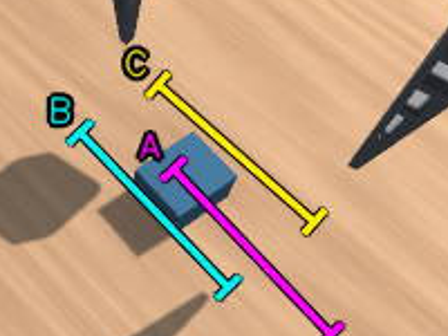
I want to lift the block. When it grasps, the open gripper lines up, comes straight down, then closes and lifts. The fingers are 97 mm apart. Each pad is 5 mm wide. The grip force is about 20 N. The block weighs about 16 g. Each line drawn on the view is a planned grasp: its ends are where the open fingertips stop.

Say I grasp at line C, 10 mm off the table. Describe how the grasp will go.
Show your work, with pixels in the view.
Open fingertips: (158, 84) and (314, 221)
Way in: clear.
Between the pads: nothing. They close 9 mm to the side of it.
Answer: The fingers miss it, and close on air.
